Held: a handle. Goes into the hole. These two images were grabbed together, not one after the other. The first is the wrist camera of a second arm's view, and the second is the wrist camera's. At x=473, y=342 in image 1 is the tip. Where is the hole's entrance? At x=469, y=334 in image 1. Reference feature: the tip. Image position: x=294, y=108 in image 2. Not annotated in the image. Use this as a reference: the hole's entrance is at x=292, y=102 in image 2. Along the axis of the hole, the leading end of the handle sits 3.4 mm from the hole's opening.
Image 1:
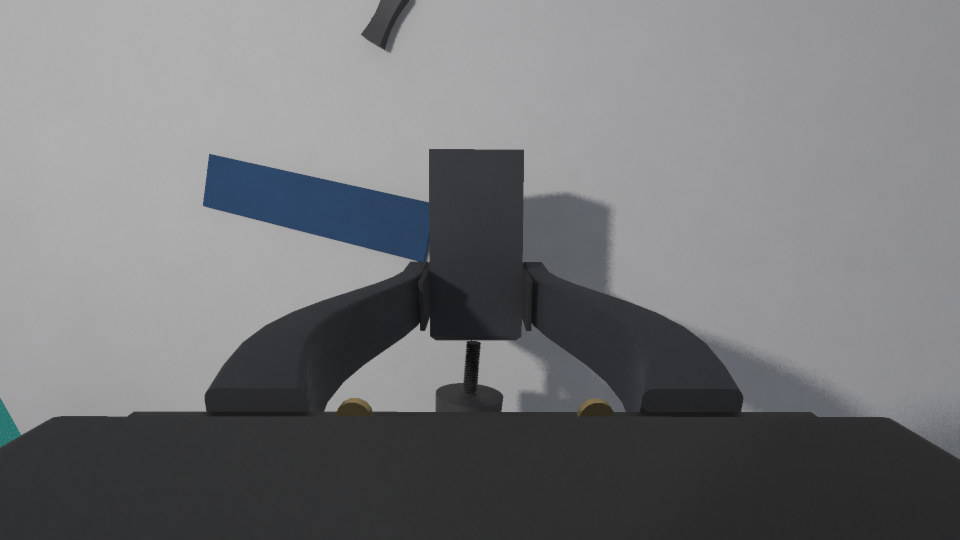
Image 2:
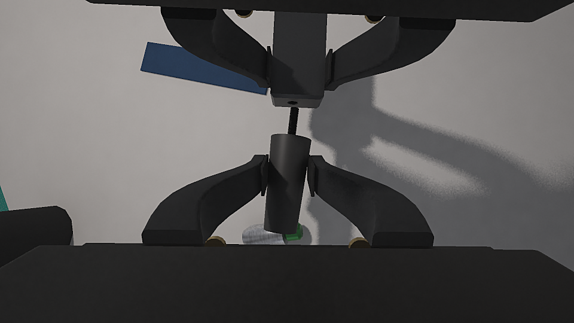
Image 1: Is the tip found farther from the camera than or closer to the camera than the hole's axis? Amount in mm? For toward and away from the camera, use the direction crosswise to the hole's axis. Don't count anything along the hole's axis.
Farther, 1 mm
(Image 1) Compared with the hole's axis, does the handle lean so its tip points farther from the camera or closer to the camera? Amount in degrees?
Farther, 2.8°
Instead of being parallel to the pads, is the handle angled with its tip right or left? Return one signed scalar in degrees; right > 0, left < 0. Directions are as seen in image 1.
6.4
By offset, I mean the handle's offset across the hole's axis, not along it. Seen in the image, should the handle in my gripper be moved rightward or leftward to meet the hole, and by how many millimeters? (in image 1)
Leftward, 2 mm
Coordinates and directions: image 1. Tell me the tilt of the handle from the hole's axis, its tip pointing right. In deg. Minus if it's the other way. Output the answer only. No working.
4.2
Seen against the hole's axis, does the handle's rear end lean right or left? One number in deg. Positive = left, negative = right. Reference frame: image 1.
4.2
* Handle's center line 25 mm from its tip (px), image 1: x=468, y=404
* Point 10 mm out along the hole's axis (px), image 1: x=469, y=359
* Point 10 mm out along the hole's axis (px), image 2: x=292, y=117
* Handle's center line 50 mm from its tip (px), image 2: x=285, y=182
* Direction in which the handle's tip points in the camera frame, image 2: [0.12, -0.99, 0.10]
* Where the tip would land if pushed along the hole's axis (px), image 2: x=295, y=103
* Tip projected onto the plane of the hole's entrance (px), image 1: x=473, y=333
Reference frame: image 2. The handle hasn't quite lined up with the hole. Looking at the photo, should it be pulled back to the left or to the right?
It should be pulled back to the left.
